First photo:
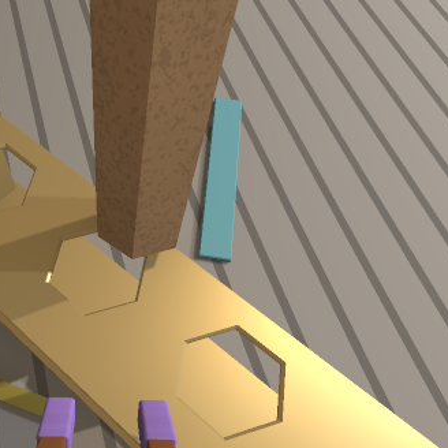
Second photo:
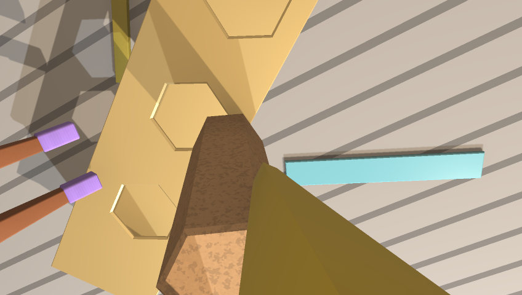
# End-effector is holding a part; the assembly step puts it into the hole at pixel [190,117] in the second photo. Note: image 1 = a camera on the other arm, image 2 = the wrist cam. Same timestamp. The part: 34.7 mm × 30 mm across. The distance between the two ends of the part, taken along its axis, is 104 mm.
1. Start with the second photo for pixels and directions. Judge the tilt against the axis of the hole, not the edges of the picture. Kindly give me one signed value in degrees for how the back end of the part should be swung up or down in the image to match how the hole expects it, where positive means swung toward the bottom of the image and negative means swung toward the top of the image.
+2.7°

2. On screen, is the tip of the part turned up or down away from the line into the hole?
down

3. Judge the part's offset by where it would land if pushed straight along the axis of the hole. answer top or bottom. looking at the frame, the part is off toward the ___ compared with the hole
bottom

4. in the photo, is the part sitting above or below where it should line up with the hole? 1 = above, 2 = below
2

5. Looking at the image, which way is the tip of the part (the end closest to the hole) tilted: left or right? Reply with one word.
left

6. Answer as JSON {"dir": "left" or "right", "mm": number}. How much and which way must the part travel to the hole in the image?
{"dir": "left", "mm": 19}
